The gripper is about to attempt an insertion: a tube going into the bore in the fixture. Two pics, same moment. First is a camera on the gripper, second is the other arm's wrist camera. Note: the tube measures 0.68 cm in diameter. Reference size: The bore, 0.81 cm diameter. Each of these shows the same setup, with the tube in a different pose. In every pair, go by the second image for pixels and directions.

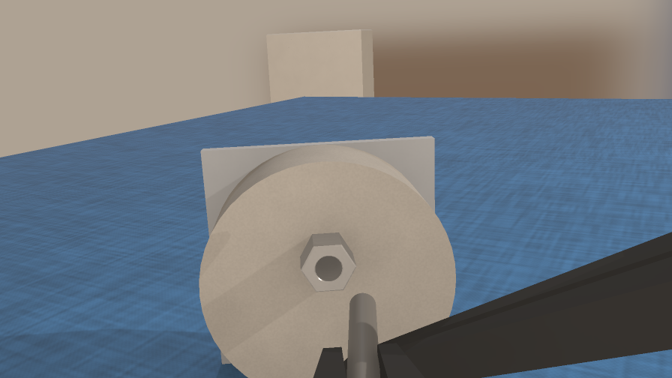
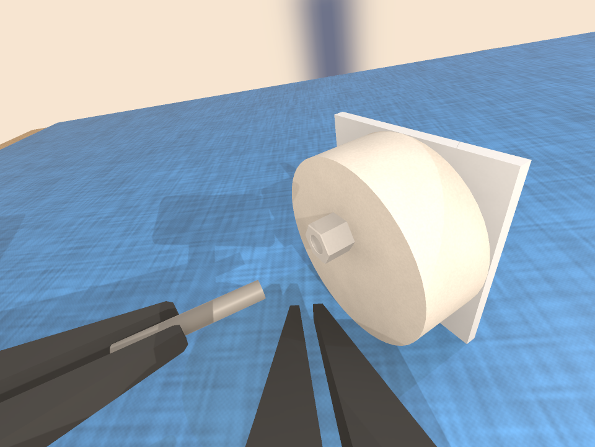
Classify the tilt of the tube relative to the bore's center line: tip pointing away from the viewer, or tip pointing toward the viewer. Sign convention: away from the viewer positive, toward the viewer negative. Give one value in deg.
-5
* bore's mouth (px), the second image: (316, 244)

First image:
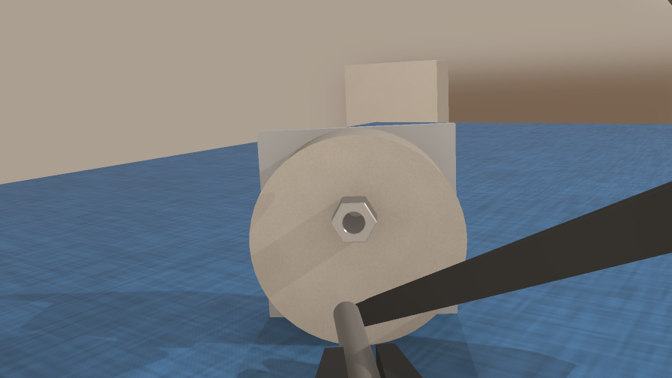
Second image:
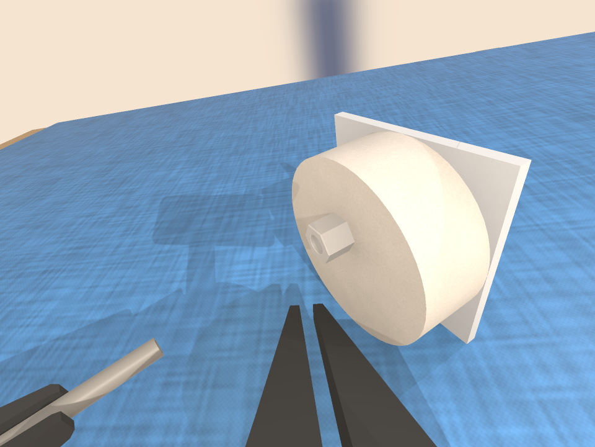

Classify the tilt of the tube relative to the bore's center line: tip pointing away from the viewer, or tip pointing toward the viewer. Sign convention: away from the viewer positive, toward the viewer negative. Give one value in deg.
6
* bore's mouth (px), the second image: (316, 244)

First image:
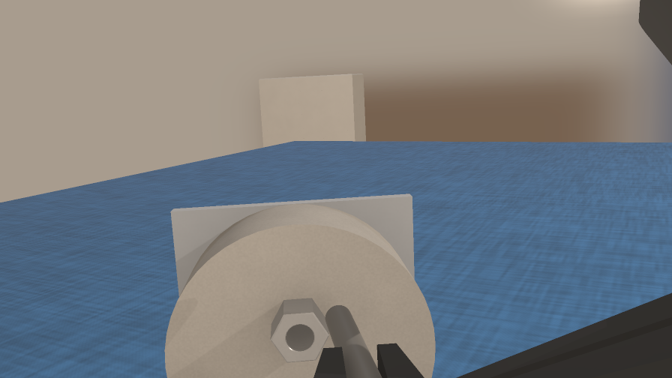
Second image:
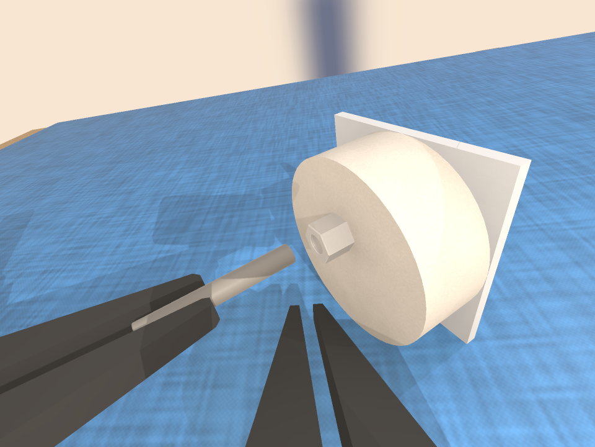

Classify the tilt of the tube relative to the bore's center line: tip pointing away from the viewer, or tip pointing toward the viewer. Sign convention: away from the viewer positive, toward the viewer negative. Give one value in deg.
4
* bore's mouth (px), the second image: (316, 244)

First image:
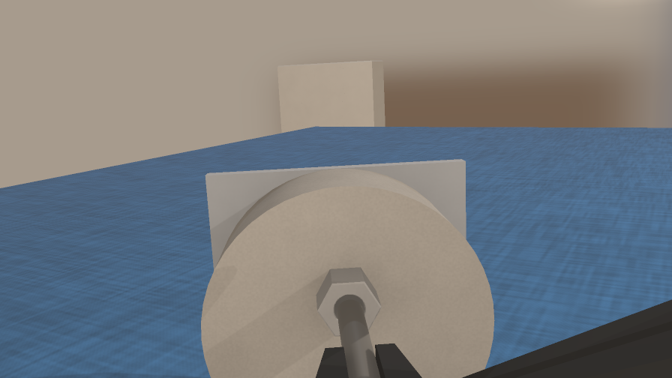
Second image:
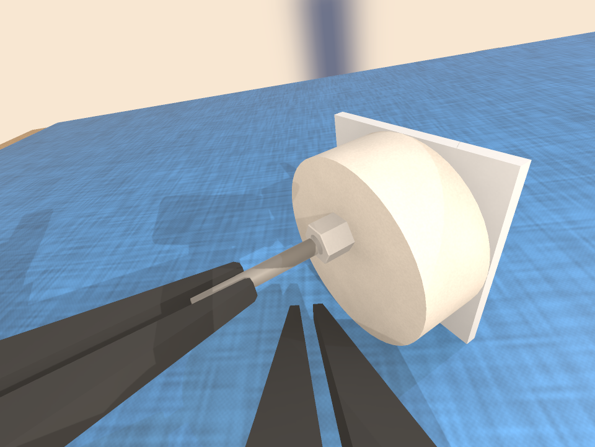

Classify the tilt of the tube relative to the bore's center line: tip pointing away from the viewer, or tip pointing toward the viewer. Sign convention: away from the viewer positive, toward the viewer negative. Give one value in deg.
0
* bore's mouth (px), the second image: (316, 244)

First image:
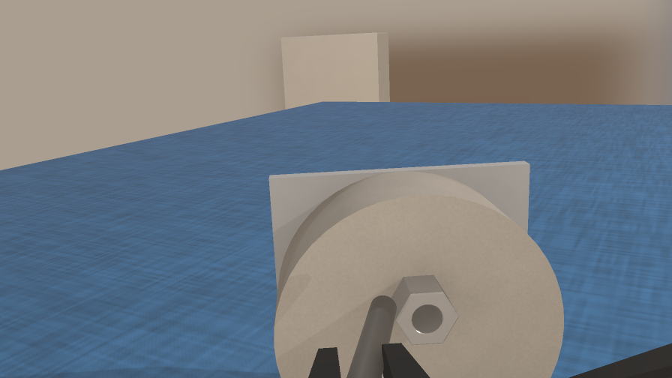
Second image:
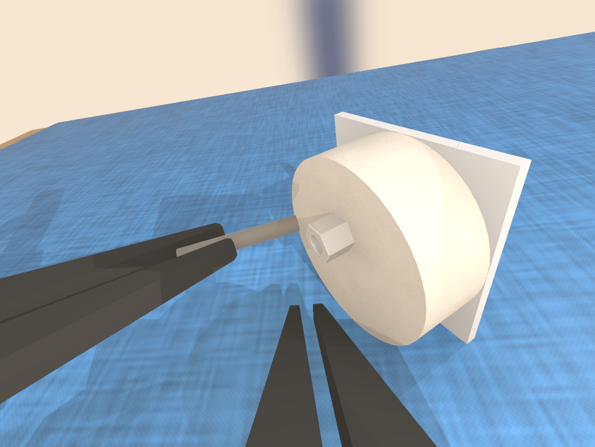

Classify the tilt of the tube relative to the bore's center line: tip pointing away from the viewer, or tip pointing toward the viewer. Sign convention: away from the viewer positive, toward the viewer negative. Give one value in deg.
-10
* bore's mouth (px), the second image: (316, 244)

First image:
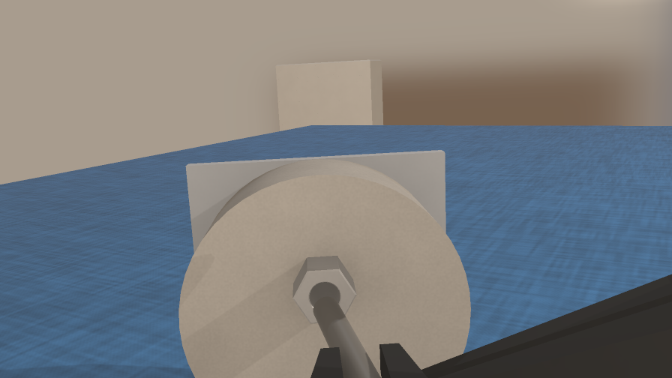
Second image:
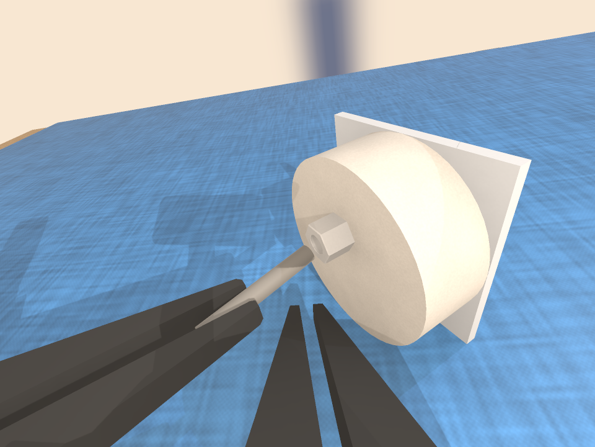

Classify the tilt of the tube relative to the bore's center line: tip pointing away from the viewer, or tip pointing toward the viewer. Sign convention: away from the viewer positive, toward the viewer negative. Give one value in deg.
5
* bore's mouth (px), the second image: (316, 244)
